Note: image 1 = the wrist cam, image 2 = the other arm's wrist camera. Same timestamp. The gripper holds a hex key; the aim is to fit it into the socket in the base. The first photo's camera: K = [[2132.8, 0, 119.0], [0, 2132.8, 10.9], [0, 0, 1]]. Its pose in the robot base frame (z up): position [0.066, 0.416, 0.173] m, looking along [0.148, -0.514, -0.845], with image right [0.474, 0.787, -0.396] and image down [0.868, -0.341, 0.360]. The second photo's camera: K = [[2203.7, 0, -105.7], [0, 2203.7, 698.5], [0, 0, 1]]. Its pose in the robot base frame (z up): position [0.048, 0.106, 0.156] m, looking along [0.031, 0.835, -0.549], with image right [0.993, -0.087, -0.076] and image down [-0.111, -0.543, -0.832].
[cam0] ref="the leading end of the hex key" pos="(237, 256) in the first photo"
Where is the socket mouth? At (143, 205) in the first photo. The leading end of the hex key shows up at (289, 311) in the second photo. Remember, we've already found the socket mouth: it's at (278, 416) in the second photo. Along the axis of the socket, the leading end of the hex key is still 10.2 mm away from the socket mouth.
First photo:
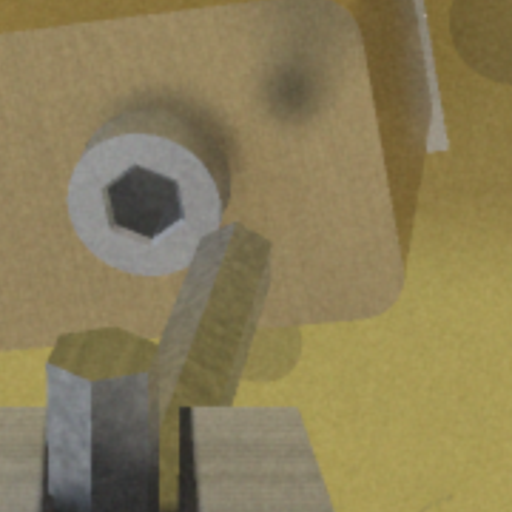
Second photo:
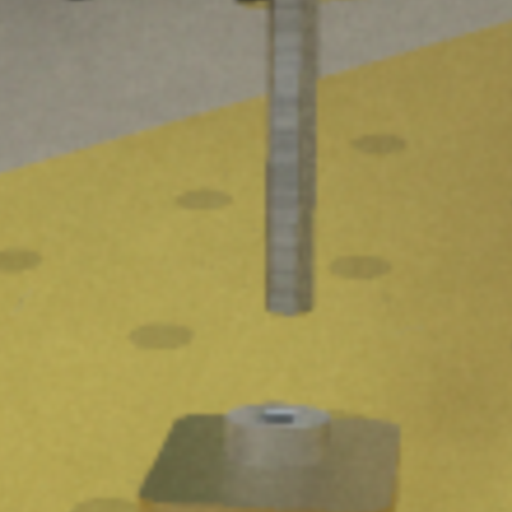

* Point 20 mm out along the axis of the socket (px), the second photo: (285, 240)
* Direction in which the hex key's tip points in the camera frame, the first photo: [0.20, -0.32, 0.93]

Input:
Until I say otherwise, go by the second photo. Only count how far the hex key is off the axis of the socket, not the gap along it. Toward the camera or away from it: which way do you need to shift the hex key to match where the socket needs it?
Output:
Toward

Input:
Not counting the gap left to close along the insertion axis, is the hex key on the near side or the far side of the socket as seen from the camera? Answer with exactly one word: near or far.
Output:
far

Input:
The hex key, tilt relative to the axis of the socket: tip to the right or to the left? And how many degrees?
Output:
1.5 deg right

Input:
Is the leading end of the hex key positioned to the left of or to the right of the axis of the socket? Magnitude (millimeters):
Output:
0.8 mm right

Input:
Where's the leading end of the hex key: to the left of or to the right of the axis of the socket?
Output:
Right
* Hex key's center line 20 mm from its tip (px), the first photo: (188, 394)
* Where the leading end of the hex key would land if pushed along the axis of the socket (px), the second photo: (285, 397)

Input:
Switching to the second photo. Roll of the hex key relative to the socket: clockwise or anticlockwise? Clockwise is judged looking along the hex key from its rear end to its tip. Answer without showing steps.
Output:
Clockwise
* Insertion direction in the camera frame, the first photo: [0.20, -0.34, 0.92]
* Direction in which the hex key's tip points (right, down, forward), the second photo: [0.05, 0.93, 0.36]
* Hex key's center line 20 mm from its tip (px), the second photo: (291, 135)
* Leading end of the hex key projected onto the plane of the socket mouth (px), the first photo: (257, 195)
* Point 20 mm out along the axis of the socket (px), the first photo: (87, 332)
